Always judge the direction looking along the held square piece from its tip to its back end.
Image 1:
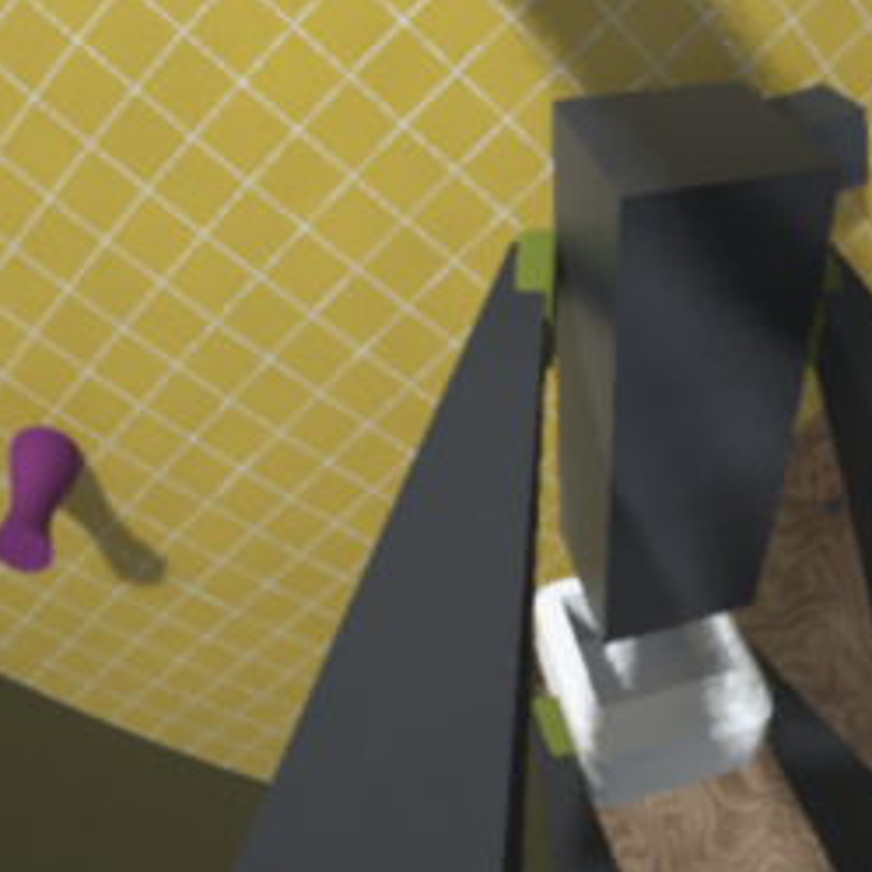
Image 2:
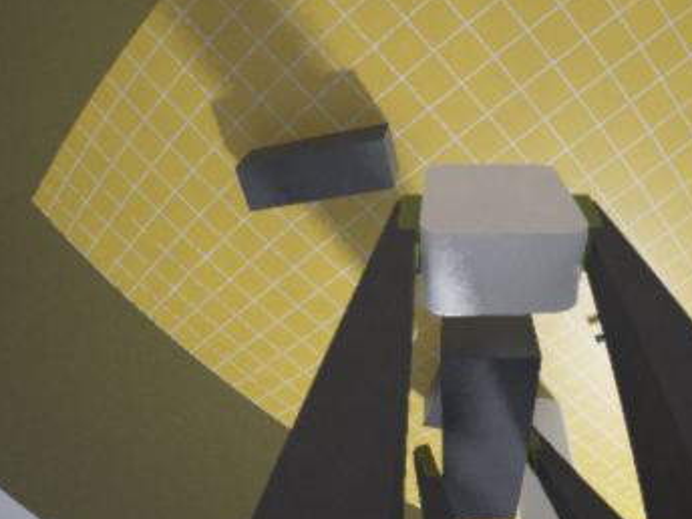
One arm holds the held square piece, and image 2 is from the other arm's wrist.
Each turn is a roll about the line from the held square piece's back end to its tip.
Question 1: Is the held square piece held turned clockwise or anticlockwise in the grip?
Clockwise

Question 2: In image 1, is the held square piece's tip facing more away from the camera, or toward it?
Away

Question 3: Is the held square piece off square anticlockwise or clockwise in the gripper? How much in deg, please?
17° clockwise
